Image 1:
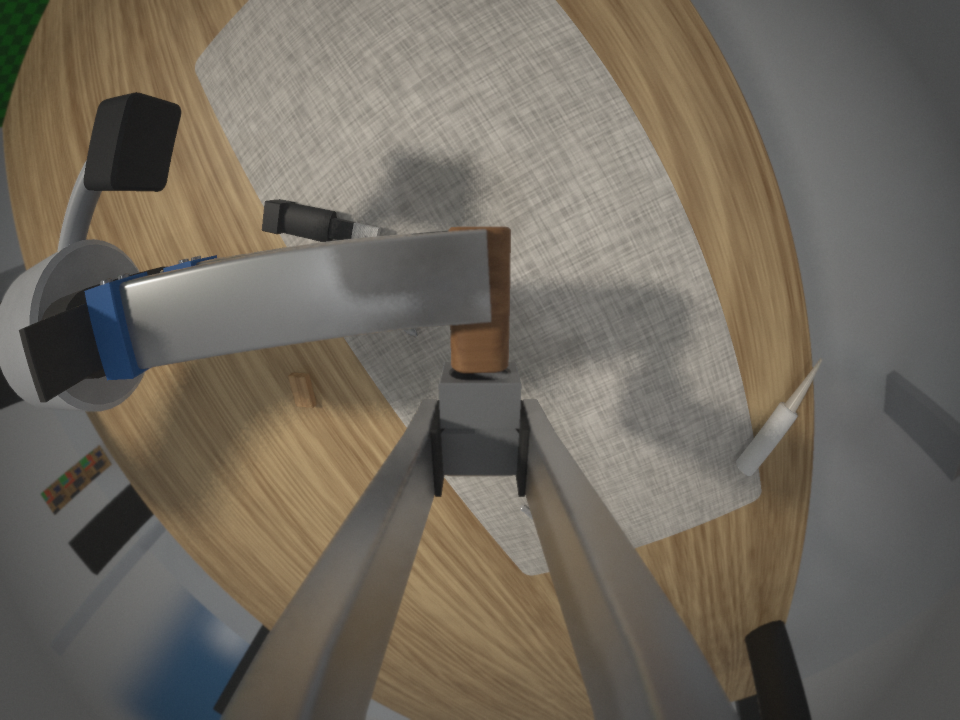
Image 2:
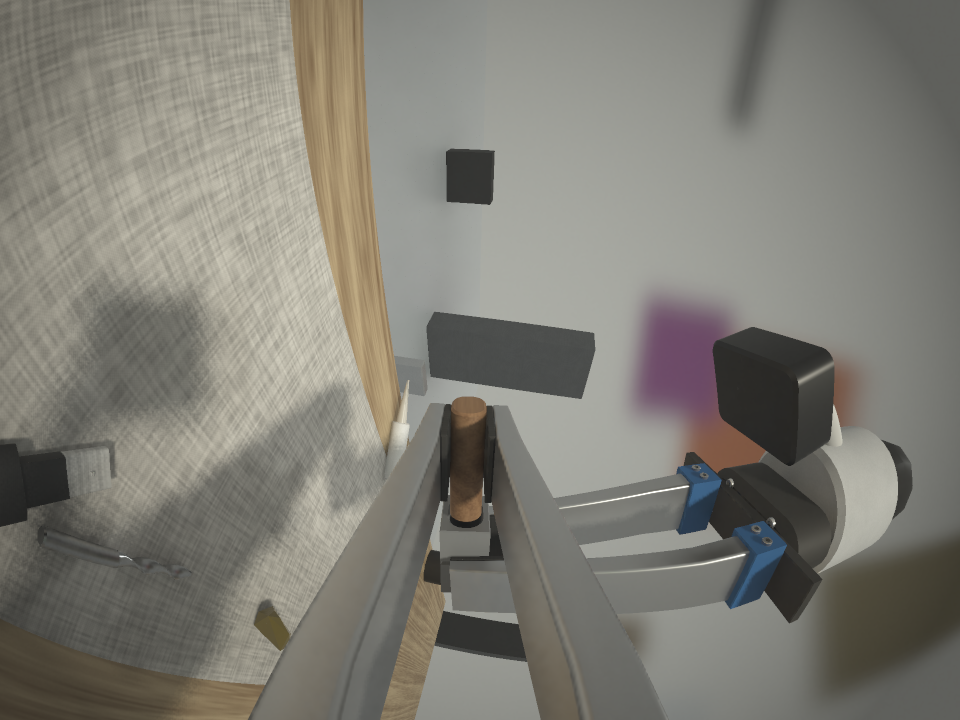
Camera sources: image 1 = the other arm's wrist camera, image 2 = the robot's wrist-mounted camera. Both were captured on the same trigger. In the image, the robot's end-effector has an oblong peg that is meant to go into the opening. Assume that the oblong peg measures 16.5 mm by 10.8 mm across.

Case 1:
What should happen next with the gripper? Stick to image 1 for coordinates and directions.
It's lined up and straight, so slide it straight in.
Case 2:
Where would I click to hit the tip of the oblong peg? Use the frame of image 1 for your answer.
(479, 367)
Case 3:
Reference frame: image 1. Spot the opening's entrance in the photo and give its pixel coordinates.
(479, 371)
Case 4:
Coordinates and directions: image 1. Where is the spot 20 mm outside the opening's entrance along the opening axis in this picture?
(479, 304)
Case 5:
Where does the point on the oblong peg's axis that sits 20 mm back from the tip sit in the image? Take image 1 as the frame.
(479, 298)
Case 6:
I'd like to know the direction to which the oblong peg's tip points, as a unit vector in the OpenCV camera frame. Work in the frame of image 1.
[0.00, 0.94, 0.35]
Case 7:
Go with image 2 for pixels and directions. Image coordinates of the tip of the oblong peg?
(465, 509)
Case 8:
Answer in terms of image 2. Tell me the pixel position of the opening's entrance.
(465, 512)
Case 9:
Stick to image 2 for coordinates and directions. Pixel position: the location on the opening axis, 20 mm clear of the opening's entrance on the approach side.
(467, 463)
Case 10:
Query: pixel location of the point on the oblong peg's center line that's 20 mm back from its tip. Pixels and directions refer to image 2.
(467, 459)
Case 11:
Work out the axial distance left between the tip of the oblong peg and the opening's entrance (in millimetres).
1.5
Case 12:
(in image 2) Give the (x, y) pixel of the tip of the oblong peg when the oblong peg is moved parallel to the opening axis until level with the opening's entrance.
(465, 512)
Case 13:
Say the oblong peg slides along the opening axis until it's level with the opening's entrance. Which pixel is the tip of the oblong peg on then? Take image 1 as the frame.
(479, 371)
